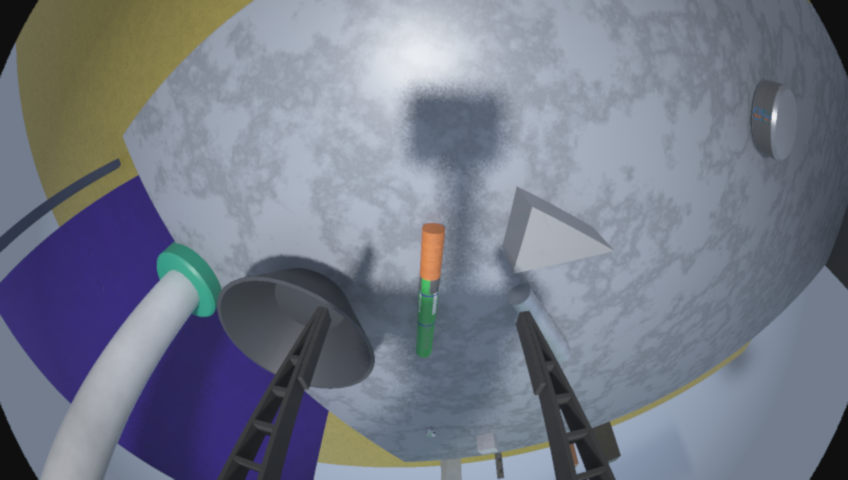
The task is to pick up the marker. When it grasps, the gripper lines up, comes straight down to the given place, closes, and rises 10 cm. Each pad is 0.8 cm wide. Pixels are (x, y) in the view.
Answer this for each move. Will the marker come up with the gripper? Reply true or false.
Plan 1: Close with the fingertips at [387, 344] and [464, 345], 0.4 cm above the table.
true
